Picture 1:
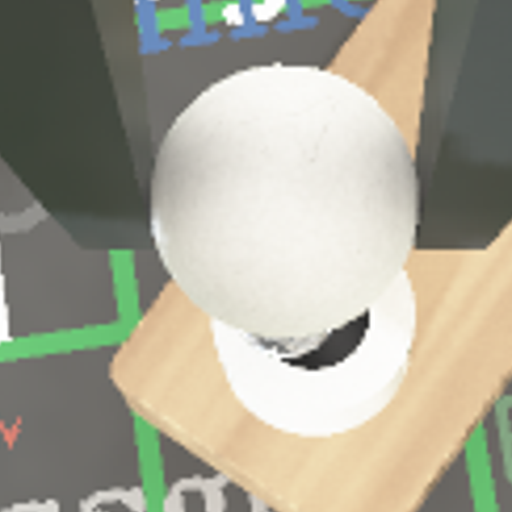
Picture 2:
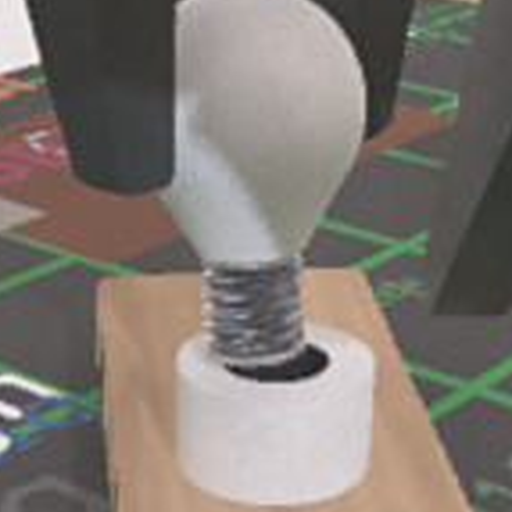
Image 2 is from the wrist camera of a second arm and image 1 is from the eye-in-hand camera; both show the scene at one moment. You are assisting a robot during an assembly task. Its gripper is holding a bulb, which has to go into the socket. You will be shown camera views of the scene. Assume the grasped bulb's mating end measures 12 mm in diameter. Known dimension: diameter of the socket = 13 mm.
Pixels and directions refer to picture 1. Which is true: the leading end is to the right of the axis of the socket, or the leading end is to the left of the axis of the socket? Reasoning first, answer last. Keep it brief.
Leading end at (284, 310), socket at (313, 314)
Gap along the axis ≈ 2.0 mm
Pushed straight in, it lands at (285, 315)
Its miss has a component of 28.0 px left
Scale that way ≈ 8.76 px/mm
Offset = 28.0 / 8.76 = 3.2 mm
So: Left
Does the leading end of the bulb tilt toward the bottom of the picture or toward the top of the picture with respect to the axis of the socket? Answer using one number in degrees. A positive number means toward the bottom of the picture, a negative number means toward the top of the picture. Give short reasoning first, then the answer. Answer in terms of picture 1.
Leading end at (284, 310)
30 mm back along its center line: (284, 191)
If it were straight, that would be at (272, 228)
The difference has a component of 38.3 px toward the top of the picture
At about 10.09 px/mm, that's 38.3 / 10.09 = 3.8 mm
Its top leans asin(3.8 / 30) = 7° that way, so its leading end points toward the bottom of the picture
So: 7
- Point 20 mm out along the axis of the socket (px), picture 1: (308, 264)
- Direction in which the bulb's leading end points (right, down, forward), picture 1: [0.00, 0.24, 0.97]
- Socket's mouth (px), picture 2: (275, 360)
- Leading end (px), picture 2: (255, 351)
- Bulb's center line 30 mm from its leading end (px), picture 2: (244, 83)
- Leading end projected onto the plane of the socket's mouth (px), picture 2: (255, 367)
